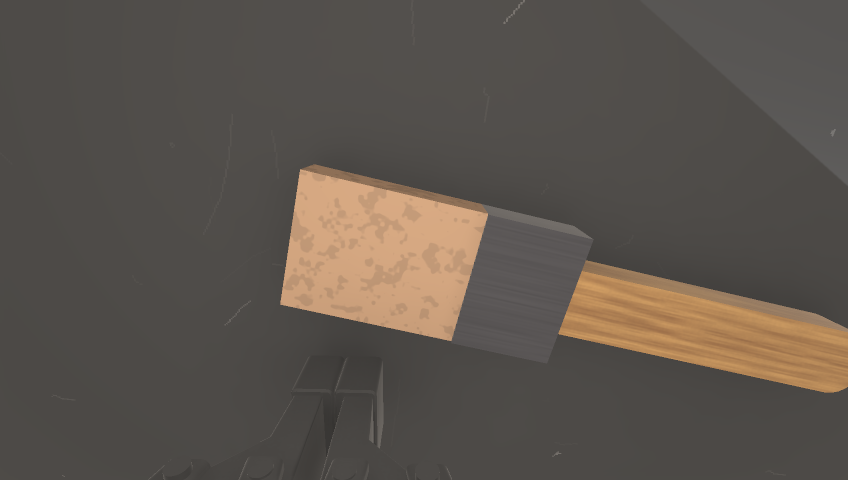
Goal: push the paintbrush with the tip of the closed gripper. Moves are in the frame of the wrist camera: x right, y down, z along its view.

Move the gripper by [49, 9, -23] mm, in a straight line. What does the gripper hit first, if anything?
Nothing
